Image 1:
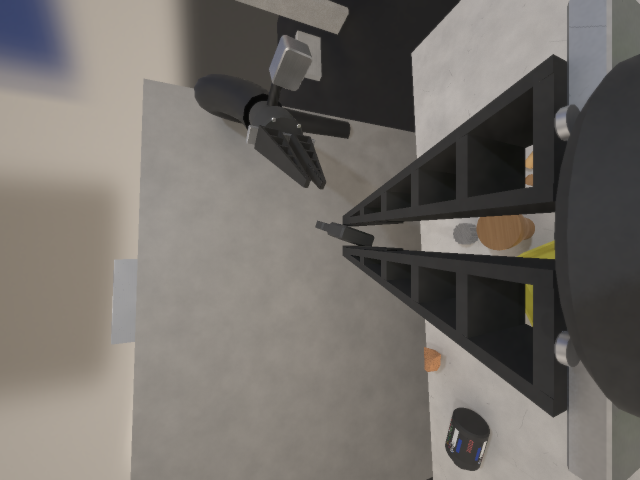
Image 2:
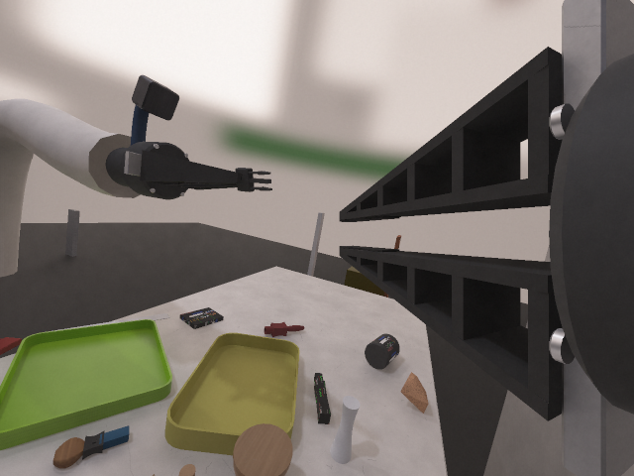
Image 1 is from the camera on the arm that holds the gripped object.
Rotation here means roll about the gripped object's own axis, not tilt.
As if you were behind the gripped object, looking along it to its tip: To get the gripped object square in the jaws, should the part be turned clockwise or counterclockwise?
Counterclockwise
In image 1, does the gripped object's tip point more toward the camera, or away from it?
Away
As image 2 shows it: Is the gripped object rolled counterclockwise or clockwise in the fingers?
Counterclockwise
